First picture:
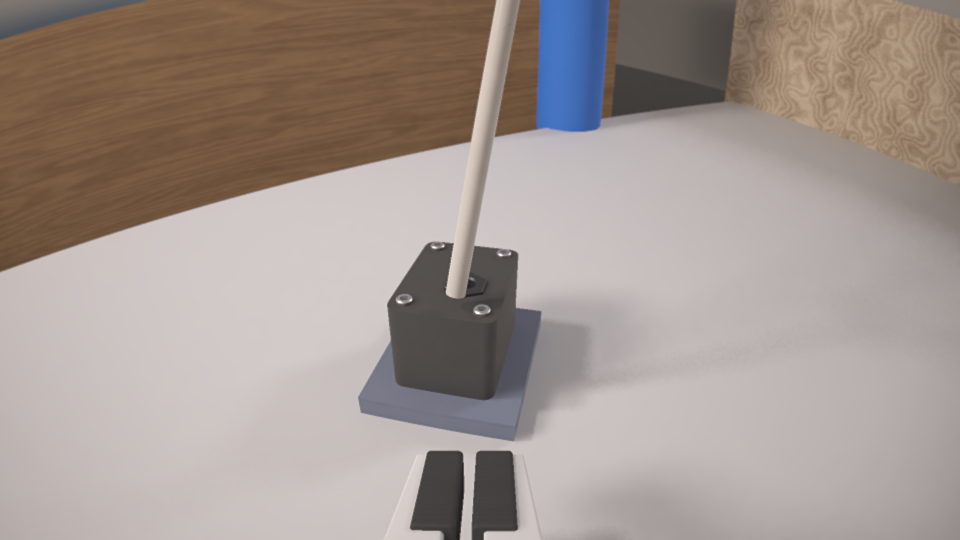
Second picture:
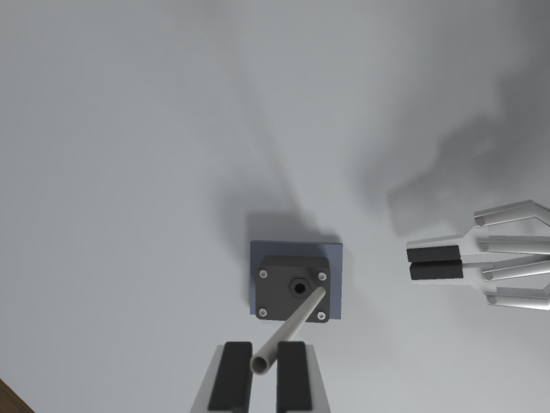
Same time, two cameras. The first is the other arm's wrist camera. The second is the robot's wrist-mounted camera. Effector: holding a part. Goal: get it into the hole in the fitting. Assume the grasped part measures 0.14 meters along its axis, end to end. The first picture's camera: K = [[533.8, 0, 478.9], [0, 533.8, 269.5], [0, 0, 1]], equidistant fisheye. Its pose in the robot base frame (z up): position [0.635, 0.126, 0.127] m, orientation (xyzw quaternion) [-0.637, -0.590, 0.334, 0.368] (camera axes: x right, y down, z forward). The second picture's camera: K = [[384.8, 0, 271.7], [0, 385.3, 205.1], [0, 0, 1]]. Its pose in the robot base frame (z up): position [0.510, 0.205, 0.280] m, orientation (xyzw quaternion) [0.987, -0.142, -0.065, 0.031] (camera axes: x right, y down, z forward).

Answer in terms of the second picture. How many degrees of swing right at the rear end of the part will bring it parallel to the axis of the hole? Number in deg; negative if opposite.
8
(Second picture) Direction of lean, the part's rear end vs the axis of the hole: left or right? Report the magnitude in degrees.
Left, 8 degrees
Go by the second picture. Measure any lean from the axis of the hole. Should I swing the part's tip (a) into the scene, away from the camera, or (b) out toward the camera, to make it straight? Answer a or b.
b
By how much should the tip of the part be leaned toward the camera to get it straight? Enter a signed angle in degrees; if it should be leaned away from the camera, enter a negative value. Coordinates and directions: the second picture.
7°
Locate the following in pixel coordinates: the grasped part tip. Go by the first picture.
(455, 293)
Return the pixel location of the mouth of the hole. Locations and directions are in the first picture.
(466, 282)
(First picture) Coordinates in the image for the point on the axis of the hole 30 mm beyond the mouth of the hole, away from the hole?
(465, 203)
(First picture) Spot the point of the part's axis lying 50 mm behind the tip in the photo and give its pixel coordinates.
(482, 141)
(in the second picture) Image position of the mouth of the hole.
(299, 288)
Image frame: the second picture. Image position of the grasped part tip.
(320, 291)
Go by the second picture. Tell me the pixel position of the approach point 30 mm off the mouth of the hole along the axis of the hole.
(297, 303)
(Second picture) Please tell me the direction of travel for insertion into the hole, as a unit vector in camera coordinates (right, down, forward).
[0.12, -0.08, 0.99]
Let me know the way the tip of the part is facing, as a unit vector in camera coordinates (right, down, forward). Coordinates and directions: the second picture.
[0.25, 0.06, 0.97]
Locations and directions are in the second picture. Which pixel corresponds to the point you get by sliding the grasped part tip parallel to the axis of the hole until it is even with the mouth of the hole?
(320, 289)
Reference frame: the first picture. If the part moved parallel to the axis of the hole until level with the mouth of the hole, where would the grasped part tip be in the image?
(455, 304)
